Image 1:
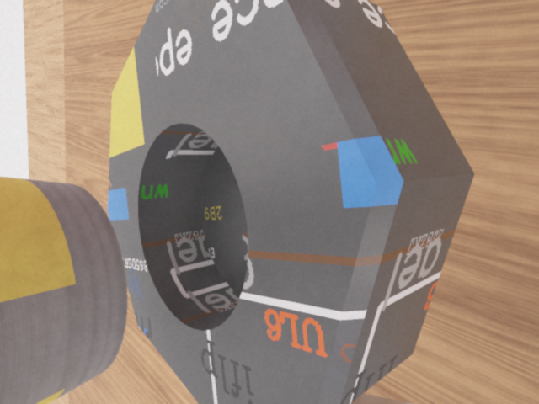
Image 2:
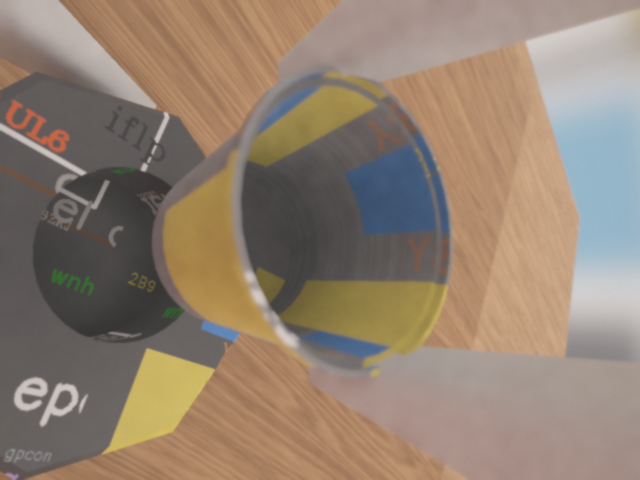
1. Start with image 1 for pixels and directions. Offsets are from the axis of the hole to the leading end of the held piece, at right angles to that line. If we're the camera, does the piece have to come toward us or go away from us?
toward us
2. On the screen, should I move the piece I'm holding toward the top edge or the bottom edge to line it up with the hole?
top
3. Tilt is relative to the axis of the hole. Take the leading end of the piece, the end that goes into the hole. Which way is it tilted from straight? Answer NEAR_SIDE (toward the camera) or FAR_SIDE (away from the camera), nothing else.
FAR_SIDE
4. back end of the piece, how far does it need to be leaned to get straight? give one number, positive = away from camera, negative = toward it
+11°
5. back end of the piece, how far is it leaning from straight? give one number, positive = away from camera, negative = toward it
-11°
